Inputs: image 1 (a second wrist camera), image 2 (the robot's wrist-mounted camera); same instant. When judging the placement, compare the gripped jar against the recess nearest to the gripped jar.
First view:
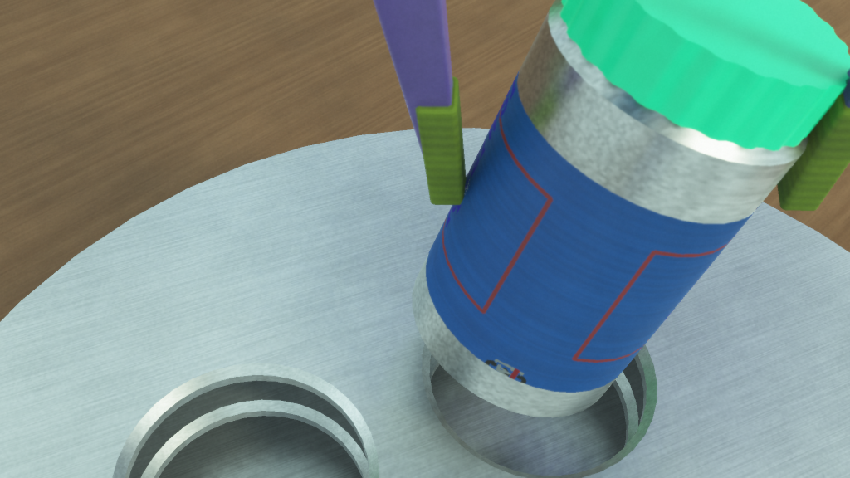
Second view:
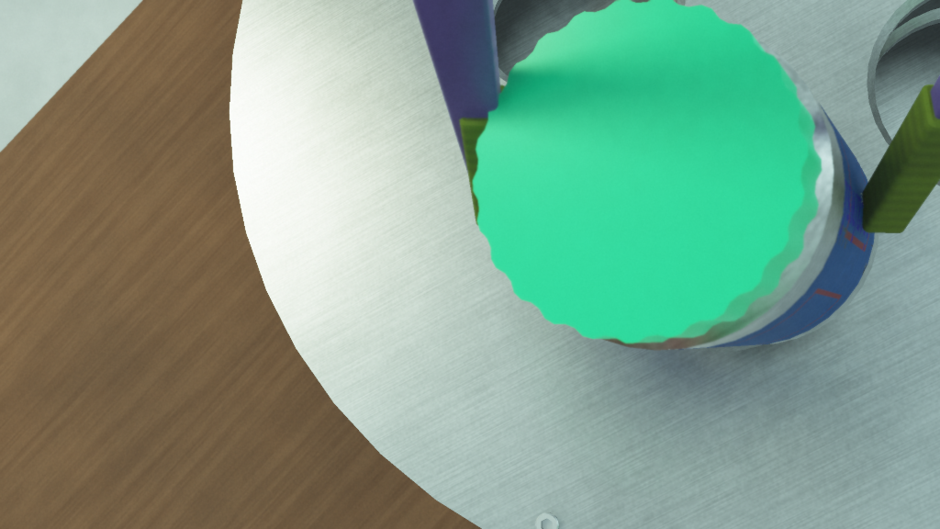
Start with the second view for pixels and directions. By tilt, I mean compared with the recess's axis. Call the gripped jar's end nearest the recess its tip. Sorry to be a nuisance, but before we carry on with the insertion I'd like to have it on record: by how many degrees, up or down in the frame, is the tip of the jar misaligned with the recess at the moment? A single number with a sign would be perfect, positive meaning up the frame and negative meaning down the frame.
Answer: +7.2°
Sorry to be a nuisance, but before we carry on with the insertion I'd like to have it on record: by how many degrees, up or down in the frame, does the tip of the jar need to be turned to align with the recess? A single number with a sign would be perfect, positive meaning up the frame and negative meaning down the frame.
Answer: -7.2°
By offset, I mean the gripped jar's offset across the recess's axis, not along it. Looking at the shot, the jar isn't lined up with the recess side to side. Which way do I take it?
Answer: Left
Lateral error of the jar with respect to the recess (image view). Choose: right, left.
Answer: Right
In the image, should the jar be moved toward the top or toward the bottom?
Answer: Top
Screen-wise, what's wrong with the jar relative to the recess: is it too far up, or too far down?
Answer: It's too far down on the screen.
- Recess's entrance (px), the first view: (539, 368)
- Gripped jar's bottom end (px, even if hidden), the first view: (511, 329)
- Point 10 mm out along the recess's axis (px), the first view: (546, 345)
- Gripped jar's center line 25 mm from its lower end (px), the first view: (558, 256)
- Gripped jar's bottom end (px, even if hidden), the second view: (756, 230)
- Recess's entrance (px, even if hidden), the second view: (715, 232)
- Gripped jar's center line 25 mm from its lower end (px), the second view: (729, 218)
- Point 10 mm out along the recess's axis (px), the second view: (716, 221)
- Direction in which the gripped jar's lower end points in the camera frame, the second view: [0.48, 0.06, 0.88]
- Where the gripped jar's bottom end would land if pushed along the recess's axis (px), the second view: (752, 242)
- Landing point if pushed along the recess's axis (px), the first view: (504, 355)
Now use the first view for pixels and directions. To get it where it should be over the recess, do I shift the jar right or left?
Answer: right
